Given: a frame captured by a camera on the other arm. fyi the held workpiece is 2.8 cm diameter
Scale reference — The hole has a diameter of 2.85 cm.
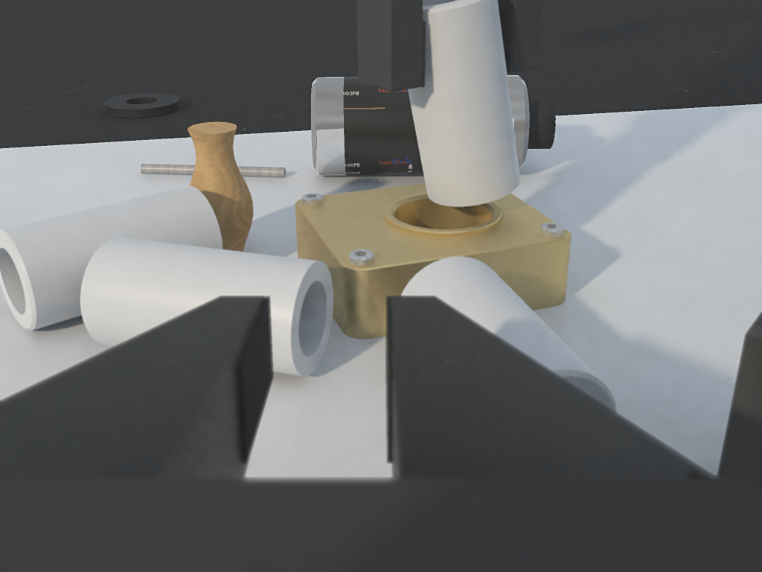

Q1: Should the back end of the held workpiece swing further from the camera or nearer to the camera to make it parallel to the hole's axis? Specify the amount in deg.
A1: Further, 5°
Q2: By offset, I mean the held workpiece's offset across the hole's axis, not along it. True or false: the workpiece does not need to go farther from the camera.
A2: True
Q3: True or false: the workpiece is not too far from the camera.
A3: False
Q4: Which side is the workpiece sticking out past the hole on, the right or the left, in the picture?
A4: right
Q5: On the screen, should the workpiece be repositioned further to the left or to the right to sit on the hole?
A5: It should be repositioned further to the left.
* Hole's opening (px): [442, 210]
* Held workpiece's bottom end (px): [473, 185]
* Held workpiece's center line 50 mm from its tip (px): [447, 17]
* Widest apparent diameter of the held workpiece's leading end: 94 px
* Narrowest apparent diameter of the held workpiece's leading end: 37 px
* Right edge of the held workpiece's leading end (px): [520, 179]
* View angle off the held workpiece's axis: 67°
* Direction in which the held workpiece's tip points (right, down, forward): [0.20, 0.86, 0.48]
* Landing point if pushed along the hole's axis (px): [472, 202]
